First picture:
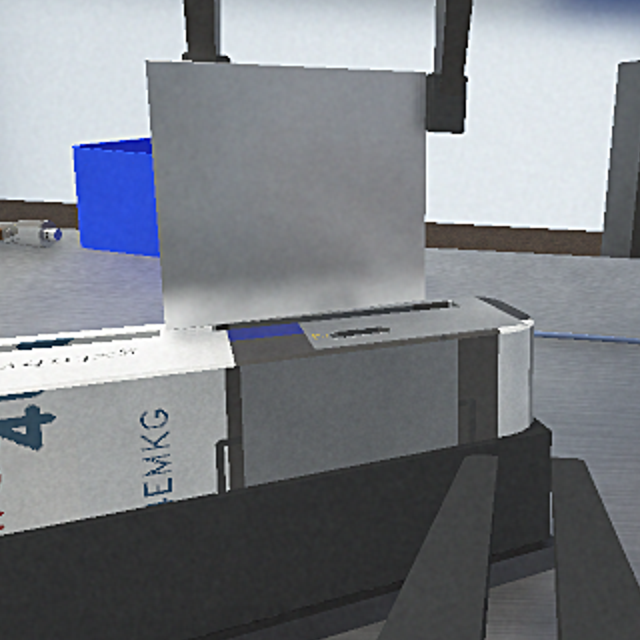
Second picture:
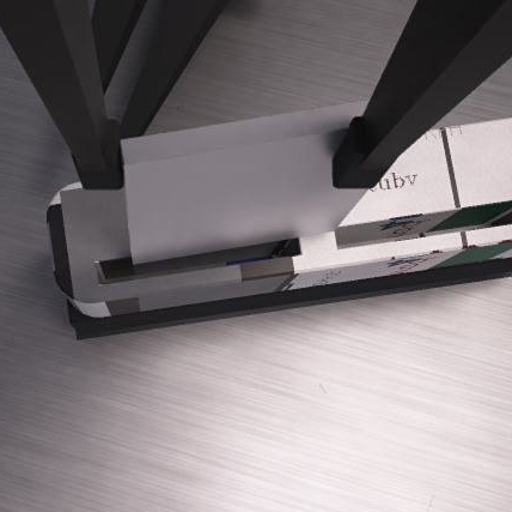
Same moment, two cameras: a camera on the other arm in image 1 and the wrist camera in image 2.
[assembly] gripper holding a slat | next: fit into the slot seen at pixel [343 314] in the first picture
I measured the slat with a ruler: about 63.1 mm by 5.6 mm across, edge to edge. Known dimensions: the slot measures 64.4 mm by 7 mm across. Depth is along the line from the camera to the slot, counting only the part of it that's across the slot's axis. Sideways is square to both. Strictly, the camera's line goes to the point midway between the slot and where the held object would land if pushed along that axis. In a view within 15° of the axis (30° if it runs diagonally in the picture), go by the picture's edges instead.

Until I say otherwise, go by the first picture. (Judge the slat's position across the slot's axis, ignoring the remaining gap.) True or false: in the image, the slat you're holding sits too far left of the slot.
True

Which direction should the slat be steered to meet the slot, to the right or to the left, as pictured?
It should be steered to the right.

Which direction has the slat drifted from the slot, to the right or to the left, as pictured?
It has drifted to the left.

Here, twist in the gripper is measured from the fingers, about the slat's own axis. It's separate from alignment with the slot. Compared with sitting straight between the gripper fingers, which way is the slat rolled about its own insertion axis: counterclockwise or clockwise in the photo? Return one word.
counterclockwise

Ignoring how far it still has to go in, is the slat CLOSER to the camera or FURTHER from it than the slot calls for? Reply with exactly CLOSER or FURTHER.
CLOSER

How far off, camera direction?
5.5 mm too close to the camera.

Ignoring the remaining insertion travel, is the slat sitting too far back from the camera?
No.

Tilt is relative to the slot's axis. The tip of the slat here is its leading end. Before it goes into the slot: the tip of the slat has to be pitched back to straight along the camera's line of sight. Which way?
Toward the lens
